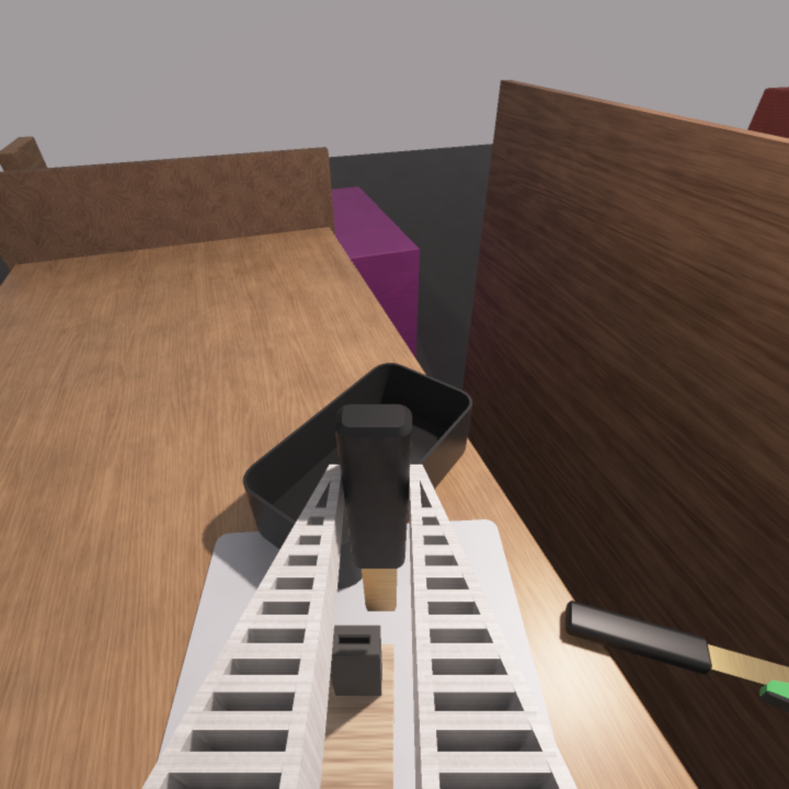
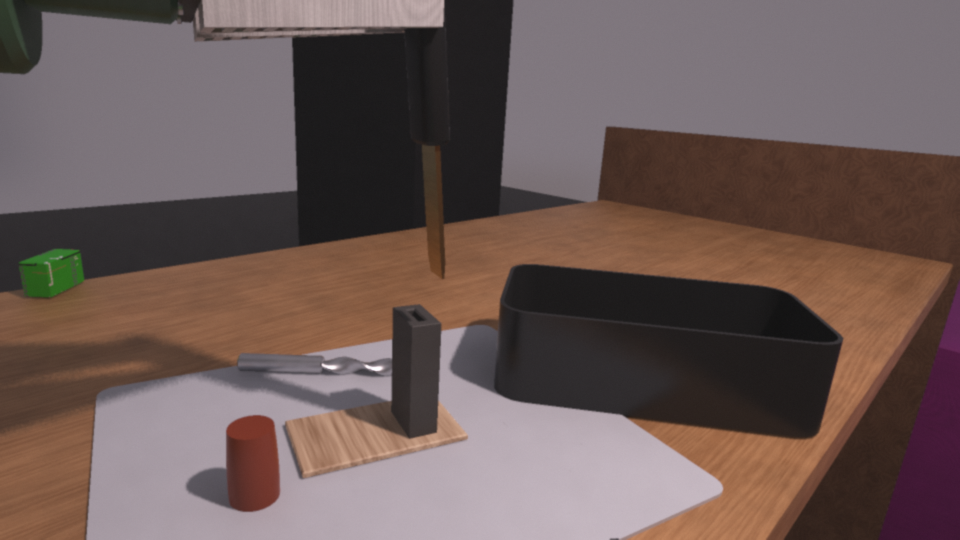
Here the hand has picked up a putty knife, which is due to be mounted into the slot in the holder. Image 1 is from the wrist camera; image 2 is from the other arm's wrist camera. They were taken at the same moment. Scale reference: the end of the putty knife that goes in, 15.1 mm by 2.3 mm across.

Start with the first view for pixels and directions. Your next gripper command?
Swing the putty knife's tail end 5° away from the viewer, pivoting on its tip. Shift the putty knife 15.4 mm to the left and 1.9 mm toward the viewer. Then guide it straight in.
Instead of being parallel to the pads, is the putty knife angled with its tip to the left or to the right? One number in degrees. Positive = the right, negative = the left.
0
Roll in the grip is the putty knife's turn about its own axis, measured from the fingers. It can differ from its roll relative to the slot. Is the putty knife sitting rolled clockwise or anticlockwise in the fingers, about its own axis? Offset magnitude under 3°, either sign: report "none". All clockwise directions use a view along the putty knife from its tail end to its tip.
none
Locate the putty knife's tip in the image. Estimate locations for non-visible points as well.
(381, 610)
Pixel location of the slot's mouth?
(353, 639)
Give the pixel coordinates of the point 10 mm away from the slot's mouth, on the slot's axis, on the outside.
(352, 631)
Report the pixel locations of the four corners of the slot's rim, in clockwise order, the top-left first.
(338, 636), (369, 636), (368, 643), (337, 643)
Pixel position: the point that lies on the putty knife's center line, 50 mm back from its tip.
(379, 567)
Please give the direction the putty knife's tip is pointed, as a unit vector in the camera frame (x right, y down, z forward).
[-0.01, 0.70, 0.71]
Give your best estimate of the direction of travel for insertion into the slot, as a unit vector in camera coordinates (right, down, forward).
[0.00, 0.77, 0.64]
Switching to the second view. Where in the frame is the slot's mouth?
(416, 314)
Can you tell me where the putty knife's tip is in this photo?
(437, 274)
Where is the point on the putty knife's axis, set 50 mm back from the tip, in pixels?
(431, 168)
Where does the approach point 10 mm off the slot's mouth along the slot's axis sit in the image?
(417, 295)
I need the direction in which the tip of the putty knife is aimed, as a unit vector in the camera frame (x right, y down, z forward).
[0.03, 0.94, 0.33]
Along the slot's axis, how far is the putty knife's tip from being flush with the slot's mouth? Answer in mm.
25.0 mm
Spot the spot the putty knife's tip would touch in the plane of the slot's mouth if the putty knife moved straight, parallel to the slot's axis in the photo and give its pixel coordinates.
(435, 324)
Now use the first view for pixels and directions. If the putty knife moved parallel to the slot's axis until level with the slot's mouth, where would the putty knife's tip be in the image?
(382, 632)
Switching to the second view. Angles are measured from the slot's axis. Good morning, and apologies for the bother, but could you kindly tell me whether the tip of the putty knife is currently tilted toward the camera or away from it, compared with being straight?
Away
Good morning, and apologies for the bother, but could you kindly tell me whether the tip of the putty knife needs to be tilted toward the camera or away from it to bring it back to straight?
Toward
